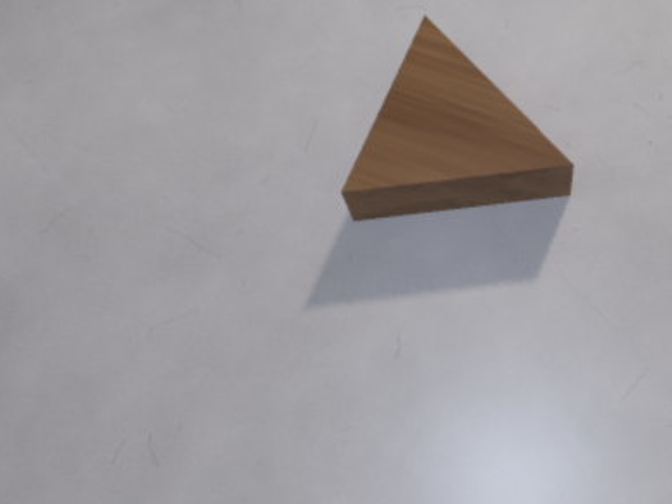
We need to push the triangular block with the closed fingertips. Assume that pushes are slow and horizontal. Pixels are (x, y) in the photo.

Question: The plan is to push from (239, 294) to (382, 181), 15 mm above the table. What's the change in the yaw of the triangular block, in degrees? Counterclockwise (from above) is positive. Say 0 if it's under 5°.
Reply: 0
